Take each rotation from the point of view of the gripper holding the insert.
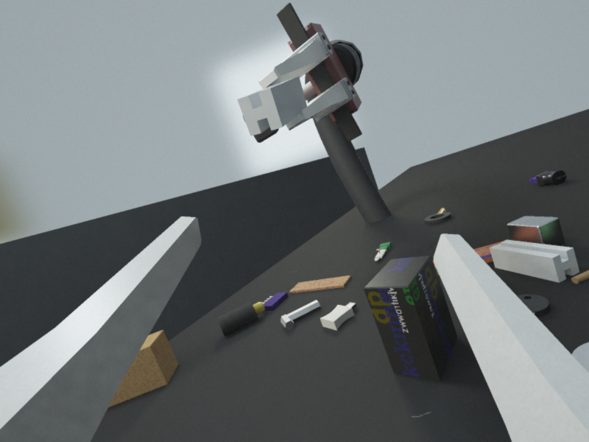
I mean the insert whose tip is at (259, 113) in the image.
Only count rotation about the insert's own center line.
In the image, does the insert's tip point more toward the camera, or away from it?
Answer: toward
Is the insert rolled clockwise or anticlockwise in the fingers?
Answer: anticlockwise
